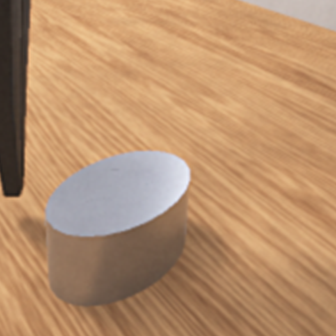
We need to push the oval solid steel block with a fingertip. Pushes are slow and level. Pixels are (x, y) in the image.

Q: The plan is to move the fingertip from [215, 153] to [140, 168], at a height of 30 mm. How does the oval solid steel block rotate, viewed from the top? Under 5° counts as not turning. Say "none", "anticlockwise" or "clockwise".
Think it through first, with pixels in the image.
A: In the image, it goes mostly left.
The center of mass is at [120, 221]. Projected to the push's height, it's at [121, 201].
The push's line passes above the center of mass.
Pushing left, above the center of mass, turns it counterclockwise.
Answer: anticlockwise
